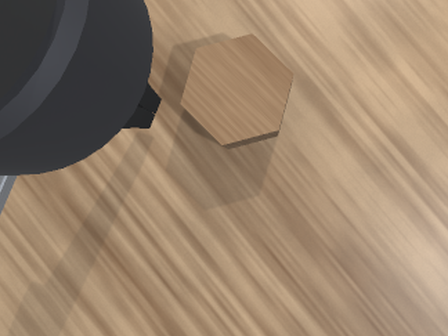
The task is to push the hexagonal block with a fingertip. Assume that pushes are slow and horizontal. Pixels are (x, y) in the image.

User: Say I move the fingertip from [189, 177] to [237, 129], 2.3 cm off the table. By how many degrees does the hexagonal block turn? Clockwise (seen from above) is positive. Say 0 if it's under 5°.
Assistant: -21
